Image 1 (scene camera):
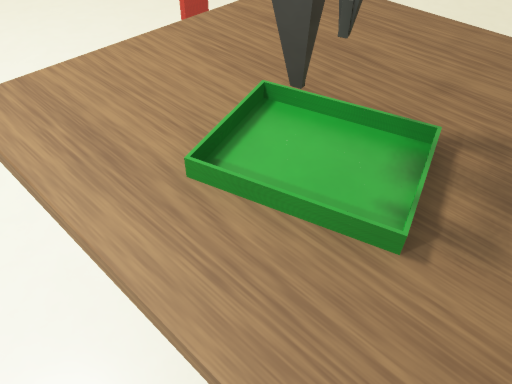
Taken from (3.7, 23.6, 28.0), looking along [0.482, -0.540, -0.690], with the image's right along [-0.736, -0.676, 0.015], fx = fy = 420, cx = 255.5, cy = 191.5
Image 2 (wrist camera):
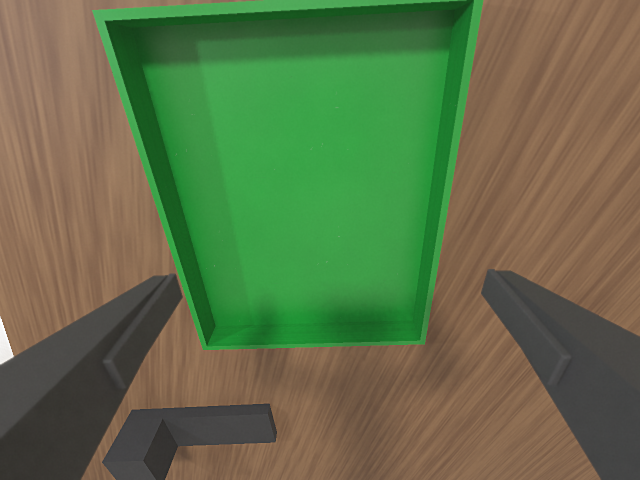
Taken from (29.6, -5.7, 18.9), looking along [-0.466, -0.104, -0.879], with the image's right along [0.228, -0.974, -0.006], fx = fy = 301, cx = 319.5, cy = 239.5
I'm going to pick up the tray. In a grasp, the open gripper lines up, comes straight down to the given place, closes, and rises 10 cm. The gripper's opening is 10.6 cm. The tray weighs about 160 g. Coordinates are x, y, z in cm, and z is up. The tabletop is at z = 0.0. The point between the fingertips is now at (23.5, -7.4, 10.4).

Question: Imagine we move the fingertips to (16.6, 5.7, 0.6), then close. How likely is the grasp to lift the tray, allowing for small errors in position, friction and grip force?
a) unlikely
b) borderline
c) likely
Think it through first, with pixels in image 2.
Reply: Open fingertips: (45, 241) and (195, 239)
Their height above the table: 0.6 cm
Way in: clear.
The fingers overlap it by 1.9 cm from their tips.
Width at the pads: 0.3 cm
Once gripped, the pads press on it head-on.
Weight: about 160 g
Center of mass: (304, 209), 8.5 cm horizontally from the middle of where it's gripped
The pads can hold that.
Answer: c

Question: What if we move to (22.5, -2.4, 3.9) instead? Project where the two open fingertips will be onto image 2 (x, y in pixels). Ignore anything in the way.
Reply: (135, 209) and (331, 205)

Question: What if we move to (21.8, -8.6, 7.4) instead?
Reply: (231, 279) and (458, 276)
